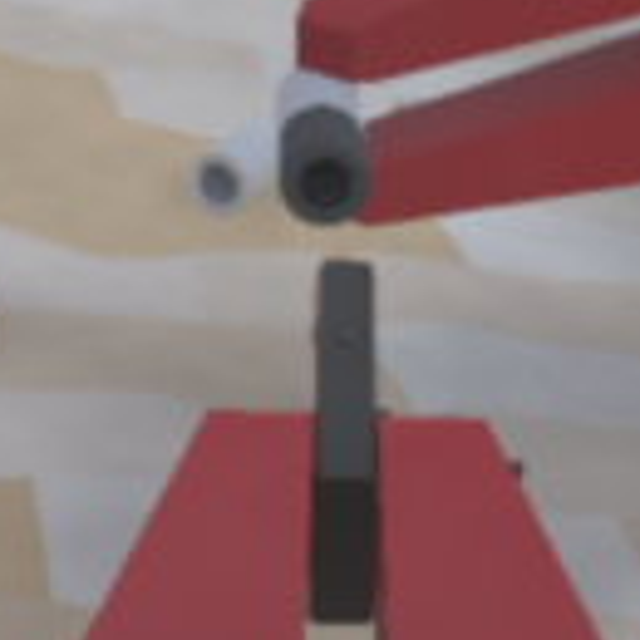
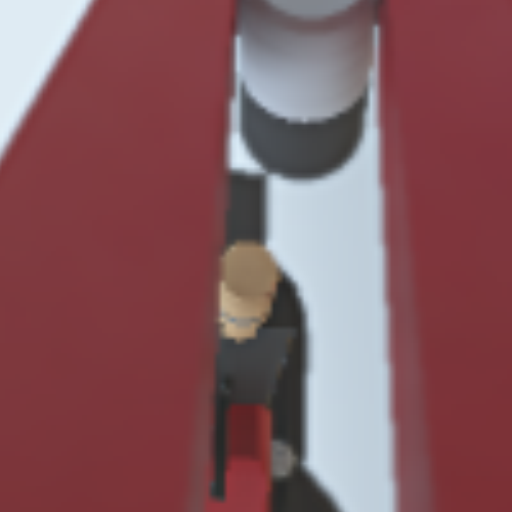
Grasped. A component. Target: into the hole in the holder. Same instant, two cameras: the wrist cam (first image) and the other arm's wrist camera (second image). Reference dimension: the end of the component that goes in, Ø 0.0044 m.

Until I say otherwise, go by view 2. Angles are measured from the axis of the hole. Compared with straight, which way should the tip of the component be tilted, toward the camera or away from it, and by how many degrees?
Away from the camera, 3°
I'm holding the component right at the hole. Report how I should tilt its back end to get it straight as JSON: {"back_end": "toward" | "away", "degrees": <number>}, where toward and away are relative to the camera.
{"back_end": "toward", "degrees": 3}
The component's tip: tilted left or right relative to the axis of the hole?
right
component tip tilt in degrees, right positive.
4
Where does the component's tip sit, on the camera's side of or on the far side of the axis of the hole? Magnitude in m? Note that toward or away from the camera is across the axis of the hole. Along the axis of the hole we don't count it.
0.000 m
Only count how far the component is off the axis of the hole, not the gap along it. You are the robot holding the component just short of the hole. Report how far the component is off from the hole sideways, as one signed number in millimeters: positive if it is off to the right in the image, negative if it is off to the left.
-3 mm
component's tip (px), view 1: (344, 279)
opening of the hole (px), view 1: (325, 184)
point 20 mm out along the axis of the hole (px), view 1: (334, 272)
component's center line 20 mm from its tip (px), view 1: (344, 376)
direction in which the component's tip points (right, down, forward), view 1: [0.04, -0.35, 0.94]
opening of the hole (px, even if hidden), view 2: (301, 123)
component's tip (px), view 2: (249, 271)
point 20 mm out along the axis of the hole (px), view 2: (295, 227)
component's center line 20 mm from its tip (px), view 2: (233, 335)
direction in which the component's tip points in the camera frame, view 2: [0.07, -0.39, -0.92]
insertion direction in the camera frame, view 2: [0.00, -0.44, -0.90]
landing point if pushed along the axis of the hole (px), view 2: (250, 126)
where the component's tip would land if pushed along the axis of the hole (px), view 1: (330, 148)
